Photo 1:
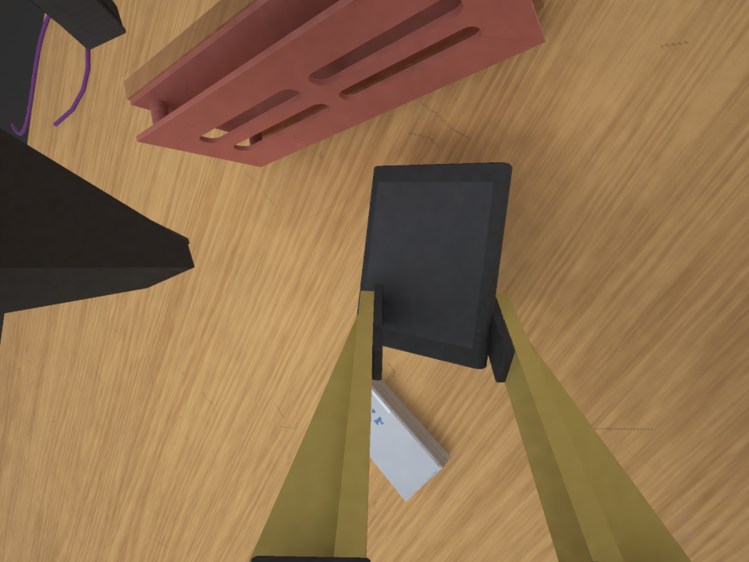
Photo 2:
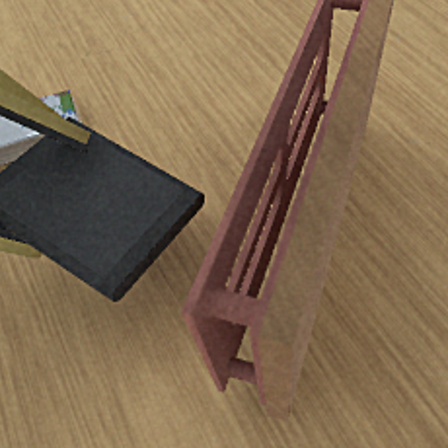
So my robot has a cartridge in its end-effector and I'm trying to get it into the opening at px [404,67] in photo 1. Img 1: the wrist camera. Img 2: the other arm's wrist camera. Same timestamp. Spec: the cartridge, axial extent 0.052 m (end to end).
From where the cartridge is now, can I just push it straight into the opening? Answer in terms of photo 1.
No. Swing the cartridge's rear end 17° to the right, pivoting on its leading end. Shift the cartridge 4 mm to the left and 6 mm toward the viewer. Then push it straight in.

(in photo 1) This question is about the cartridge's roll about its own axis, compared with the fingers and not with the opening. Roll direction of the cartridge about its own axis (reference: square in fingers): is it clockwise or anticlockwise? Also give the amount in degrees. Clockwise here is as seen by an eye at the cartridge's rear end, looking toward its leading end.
Anticlockwise, 31°

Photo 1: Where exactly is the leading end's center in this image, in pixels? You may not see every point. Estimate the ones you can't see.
(437, 166)

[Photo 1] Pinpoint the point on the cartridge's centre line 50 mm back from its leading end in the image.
(416, 343)

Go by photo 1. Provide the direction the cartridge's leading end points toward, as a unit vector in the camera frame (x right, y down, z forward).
[0.12, -0.99, -0.04]

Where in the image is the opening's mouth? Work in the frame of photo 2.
(252, 248)

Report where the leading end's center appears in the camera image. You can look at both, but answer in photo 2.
(162, 245)

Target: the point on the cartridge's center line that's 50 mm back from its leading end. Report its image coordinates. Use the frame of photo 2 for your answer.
(32, 164)

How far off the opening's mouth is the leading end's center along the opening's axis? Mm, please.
26 mm

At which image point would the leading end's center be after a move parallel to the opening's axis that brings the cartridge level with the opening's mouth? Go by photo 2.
(251, 268)

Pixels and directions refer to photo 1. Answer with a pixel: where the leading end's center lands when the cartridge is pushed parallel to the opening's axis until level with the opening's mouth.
(421, 74)

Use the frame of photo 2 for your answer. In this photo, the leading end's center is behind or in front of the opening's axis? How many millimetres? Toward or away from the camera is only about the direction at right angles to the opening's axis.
Behind, 5 mm
